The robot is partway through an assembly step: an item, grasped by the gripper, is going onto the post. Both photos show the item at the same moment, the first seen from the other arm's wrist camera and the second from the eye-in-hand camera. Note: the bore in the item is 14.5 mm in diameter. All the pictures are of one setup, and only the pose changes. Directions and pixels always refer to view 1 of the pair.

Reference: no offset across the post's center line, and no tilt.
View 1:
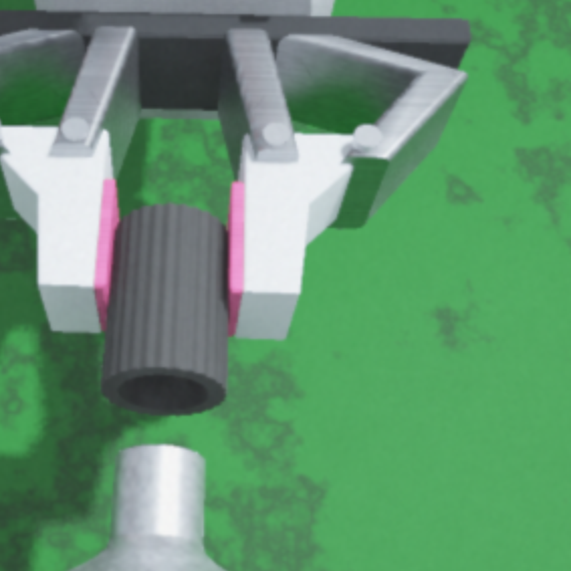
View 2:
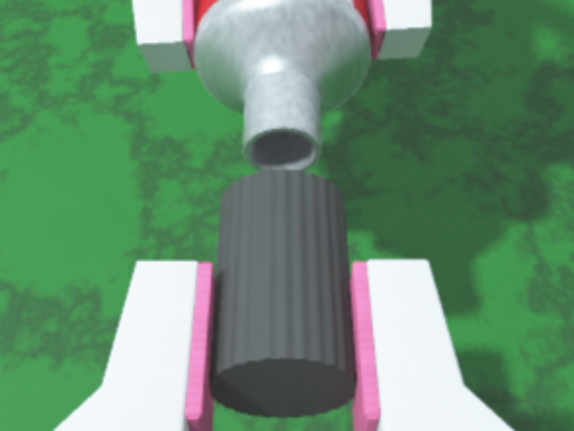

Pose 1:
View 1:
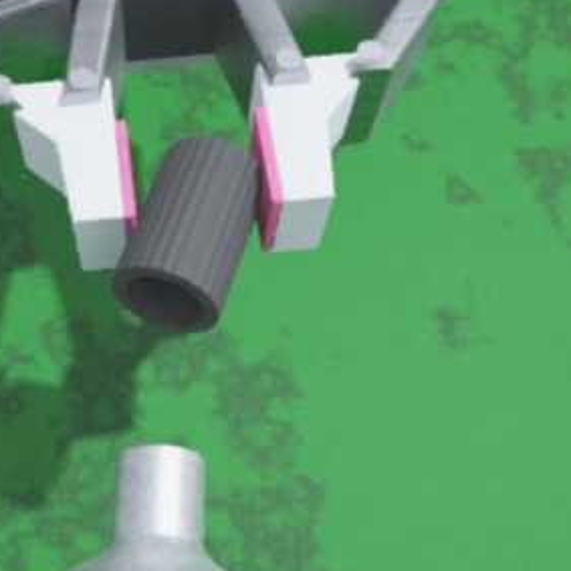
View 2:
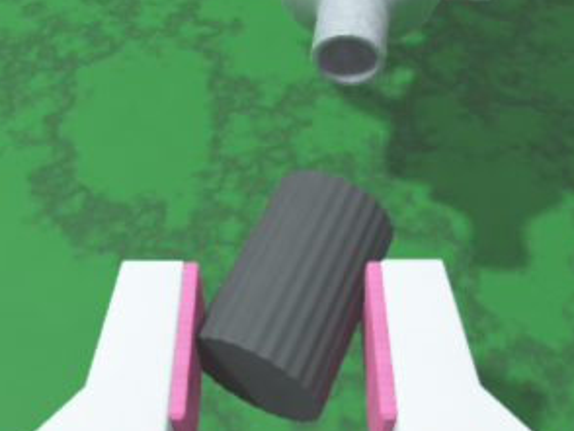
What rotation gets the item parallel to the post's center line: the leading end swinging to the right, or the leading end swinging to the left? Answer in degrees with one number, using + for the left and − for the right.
-16
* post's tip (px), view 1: (160, 459)

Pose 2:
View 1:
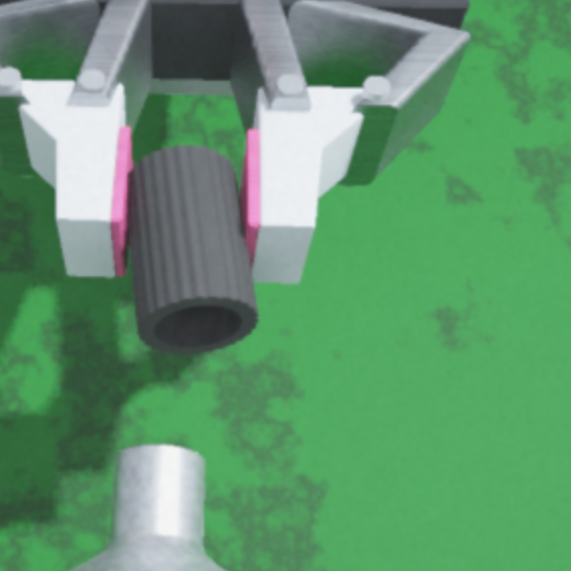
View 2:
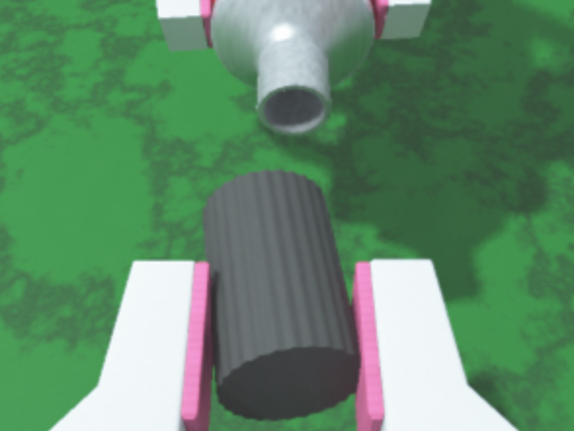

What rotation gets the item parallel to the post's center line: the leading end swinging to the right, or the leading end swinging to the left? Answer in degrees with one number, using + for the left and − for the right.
8
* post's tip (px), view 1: (160, 459)

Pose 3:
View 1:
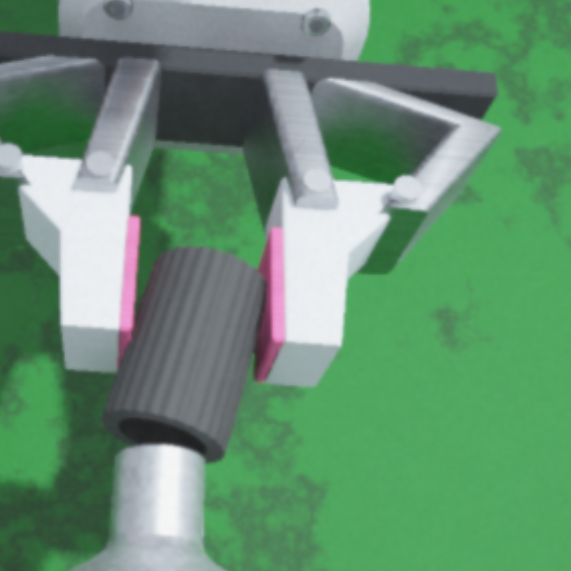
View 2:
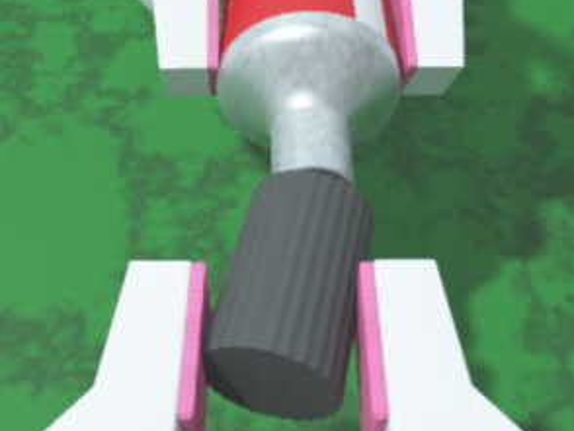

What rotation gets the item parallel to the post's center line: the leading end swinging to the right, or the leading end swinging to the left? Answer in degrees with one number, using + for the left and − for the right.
-14
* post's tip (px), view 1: (160, 459)

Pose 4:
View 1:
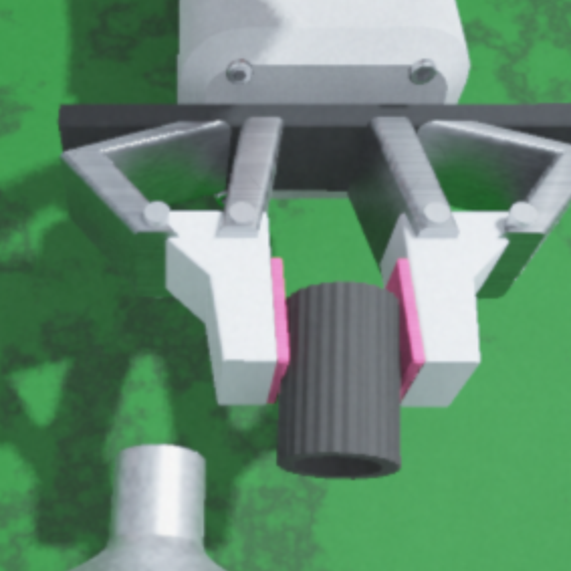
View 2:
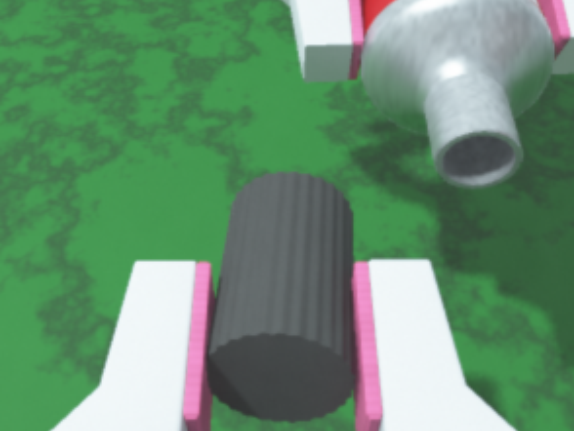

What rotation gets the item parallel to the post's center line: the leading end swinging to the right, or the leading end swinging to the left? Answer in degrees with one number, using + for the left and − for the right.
-3
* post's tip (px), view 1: (160, 459)
